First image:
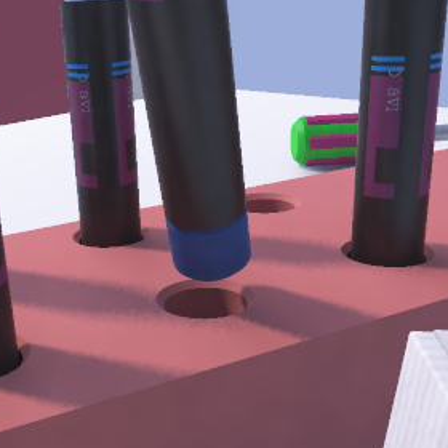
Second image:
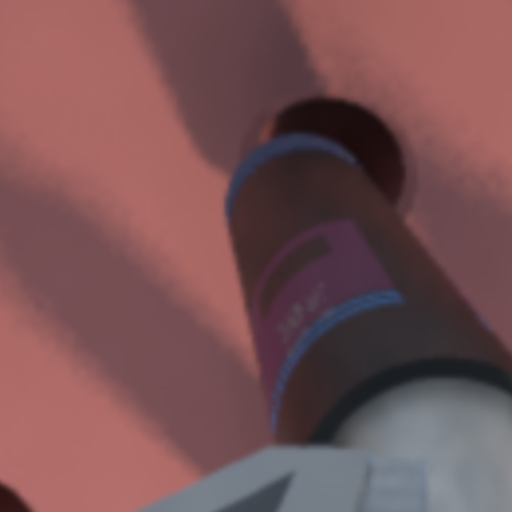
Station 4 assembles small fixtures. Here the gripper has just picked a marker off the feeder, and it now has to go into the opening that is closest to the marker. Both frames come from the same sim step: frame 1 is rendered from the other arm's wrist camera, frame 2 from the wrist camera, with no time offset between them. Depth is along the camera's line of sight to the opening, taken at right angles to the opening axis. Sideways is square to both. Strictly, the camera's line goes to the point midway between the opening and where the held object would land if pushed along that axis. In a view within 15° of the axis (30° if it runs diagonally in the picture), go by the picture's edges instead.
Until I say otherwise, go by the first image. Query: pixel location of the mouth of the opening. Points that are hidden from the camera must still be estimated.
(205, 297)
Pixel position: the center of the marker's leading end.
(212, 260)
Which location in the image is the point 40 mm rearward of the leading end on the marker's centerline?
(183, 48)
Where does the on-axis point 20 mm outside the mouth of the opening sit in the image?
(202, 191)
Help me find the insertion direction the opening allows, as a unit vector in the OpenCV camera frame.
[0.06, 0.93, 0.37]
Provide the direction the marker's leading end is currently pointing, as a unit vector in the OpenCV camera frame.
[0.18, 0.78, 0.60]
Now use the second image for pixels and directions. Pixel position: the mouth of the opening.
(327, 174)
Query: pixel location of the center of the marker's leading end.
(297, 206)
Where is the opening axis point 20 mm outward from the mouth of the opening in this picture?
(300, 251)
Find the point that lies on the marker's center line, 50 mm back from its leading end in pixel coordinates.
(353, 321)
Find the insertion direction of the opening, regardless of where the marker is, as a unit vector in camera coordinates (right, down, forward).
[0.06, -0.44, 0.90]
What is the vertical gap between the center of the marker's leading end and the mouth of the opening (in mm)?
7 mm
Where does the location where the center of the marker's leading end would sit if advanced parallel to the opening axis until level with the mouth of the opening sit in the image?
(306, 182)
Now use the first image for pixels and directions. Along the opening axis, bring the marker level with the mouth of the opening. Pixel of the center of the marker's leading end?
(212, 293)
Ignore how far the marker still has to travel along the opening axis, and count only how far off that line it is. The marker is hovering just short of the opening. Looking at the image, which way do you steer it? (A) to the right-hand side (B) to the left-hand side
B
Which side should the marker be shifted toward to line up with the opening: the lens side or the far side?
the lens side
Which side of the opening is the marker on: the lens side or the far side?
the far side
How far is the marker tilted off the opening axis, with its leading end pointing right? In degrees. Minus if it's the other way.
+5.4
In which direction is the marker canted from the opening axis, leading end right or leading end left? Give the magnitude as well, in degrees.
right, 5.4°
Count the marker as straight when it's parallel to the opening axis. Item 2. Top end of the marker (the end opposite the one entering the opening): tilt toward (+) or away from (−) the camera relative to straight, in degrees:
16.4°
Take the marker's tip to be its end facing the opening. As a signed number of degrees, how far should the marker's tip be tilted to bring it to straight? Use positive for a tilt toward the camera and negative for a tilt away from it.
+16.4°
